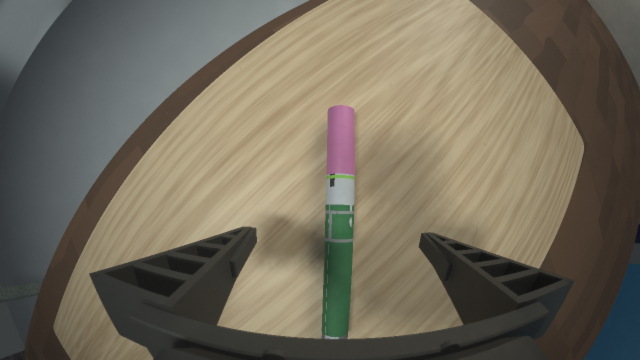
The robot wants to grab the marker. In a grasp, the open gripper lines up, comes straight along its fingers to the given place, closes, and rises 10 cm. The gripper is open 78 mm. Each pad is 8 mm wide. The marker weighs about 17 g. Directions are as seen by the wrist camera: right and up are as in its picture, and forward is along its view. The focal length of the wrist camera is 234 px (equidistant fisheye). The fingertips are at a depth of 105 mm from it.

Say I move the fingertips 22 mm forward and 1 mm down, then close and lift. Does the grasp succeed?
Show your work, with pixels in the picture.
Open fingertips: (266, 228) and (403, 232)
Their height above the table: 10 mm
Way in: clear.
The fingers overlap it by 8 mm from their tips.
Width at the pads: 15 mm
Once gripped, the pads press on it about 5° from head-on.
Weight: about 17 g
Center of mass: (339, 228)
The pads can hold that.
Answer: Yes.

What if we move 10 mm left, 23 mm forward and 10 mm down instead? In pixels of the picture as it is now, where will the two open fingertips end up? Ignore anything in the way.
(250, 241) and (386, 247)

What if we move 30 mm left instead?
(200, 231) and (359, 242)

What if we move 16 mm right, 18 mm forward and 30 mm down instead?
(296, 279) and (427, 278)

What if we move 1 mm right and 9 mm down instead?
(259, 252) and (419, 256)

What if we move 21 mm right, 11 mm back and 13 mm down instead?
(299, 270) and (462, 266)
